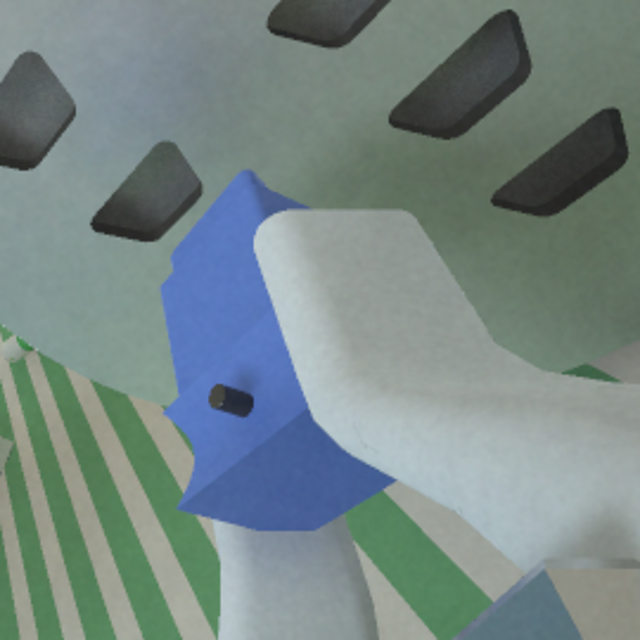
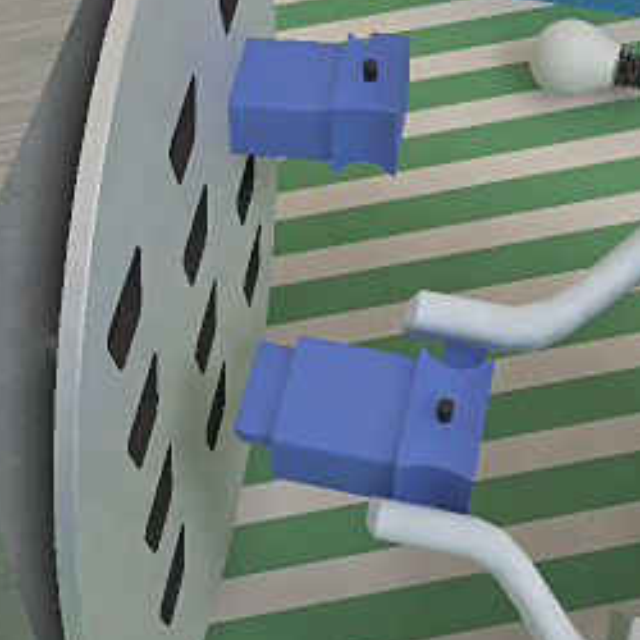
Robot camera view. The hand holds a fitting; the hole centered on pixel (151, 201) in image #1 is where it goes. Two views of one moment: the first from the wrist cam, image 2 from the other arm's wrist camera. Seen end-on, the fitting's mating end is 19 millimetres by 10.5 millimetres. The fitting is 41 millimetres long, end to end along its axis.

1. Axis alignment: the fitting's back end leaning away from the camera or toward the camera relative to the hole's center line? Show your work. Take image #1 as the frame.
If it were straight, the fitting would be seen about 37° from end-on
It's seen about 42° from end-on
Its back end leans 42 - 37 = 5° away from the camera, so its tip points toward the camera
Answer: away
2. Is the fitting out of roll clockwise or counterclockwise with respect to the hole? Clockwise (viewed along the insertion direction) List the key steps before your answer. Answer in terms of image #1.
Across its tip, its midline runs from (197,264) to (271,181)
Matched to the hole, that would run from (191,262) to (277,184)
So it's rolled about 7° counterclockwise
Answer: counterclockwise
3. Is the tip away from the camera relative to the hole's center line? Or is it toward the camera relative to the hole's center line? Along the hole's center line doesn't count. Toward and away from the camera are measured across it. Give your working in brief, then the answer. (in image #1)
Image #1: tip at (232,225), hole at (151,201)
Image #2: tip at (247,398), hole at (145,417)
Let g be the gap along the axis, d the offset away from image #1's camera, and s the offset to the right in image #1
s ≈ 11.1 mm
In image #1 it looks 5.8 mm out along the axis: 0.55 g + 0.83 d - 0.07 s = 5.8
In image #2 it looks 17.3 mm out along the axis: 0.97 g + 0.06 d + 0.22 s = 17.3
Solving: g = 15.5 mm, d = -2.3 mm
Answer: toward
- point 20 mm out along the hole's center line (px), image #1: (165,275)
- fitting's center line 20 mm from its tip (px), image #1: (264,326)
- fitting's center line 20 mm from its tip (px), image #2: (359,420)
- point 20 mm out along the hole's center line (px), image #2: (261,431)
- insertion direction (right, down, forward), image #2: [-0.97, -0.10, 0.21]
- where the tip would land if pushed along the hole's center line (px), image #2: (161,389)
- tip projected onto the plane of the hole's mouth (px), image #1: (214,171)
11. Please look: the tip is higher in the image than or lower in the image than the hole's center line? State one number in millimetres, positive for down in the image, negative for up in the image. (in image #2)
-5.3
